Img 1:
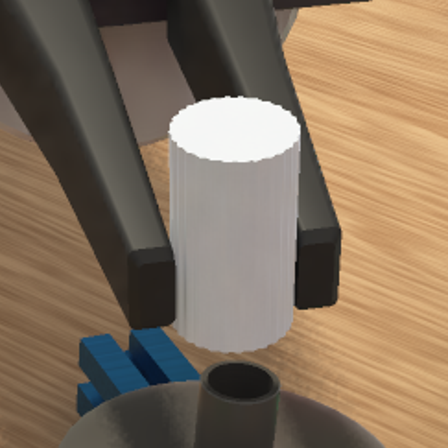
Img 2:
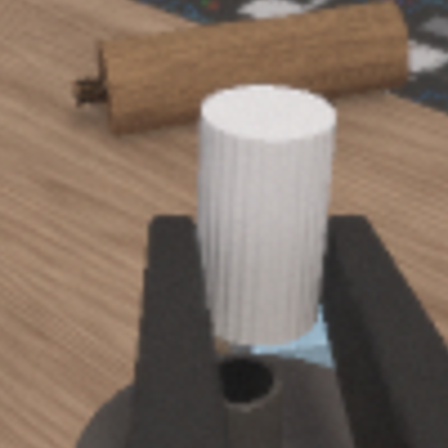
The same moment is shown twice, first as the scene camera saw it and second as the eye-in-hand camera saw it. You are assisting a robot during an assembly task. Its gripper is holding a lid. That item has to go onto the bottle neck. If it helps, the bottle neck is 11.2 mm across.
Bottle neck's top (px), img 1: (240, 380)
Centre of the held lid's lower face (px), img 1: (231, 316)
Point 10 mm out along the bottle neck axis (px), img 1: (247, 318)
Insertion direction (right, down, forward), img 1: [-0.06, 0.88, 0.48]
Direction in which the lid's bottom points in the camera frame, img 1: [0.02, 0.83, 0.56]
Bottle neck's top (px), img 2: (239, 380)
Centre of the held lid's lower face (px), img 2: (255, 311)
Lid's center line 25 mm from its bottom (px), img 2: (266, 141)
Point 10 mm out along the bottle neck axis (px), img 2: (237, 323)
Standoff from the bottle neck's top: 11.1 mm
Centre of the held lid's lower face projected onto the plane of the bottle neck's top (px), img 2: (257, 374)
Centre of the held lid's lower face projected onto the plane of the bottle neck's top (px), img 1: (224, 385)
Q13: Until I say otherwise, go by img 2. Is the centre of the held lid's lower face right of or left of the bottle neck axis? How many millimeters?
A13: Right, 2.4 mm
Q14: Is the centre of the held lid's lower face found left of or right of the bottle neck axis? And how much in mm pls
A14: Right, 2.4 mm
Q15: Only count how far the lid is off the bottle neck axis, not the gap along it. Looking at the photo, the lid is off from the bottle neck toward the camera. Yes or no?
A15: No
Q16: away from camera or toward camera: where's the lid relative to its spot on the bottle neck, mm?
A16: away from camera, 1.1 mm
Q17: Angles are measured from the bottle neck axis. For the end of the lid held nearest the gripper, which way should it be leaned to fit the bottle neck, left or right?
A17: left
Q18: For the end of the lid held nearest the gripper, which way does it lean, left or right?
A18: right
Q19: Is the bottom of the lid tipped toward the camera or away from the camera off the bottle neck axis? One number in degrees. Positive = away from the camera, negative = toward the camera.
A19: -5
